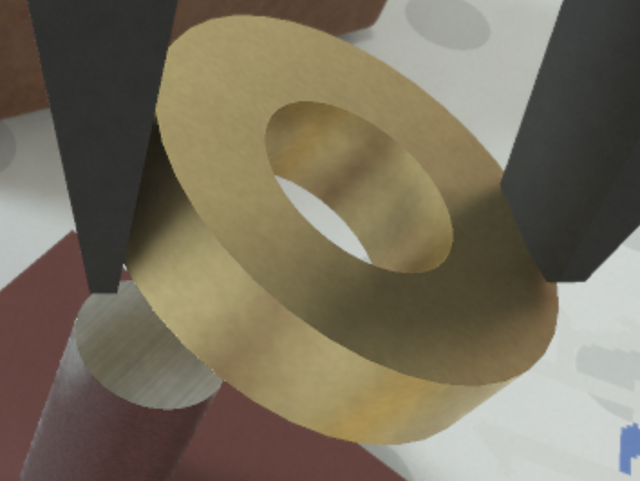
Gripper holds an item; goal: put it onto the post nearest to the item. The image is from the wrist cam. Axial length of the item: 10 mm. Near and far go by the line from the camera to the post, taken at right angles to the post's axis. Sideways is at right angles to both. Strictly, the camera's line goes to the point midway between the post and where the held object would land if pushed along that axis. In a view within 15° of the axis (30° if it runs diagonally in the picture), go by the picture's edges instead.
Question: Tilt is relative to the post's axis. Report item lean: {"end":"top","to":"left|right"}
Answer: {"end":"top","to":"right"}

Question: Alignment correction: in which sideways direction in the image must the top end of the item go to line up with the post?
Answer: Left

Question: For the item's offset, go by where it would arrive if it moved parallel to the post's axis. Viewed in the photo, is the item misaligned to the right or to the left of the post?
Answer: Right

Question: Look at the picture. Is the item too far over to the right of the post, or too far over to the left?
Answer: right

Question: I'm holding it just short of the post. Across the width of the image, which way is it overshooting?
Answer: To the right.

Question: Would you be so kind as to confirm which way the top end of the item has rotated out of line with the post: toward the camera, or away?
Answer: Away

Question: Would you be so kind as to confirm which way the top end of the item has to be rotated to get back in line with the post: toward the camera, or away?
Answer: Toward

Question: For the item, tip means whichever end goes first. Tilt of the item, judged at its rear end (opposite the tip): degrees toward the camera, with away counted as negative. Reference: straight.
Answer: -9°

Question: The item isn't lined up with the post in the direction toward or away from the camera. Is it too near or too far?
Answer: Too far
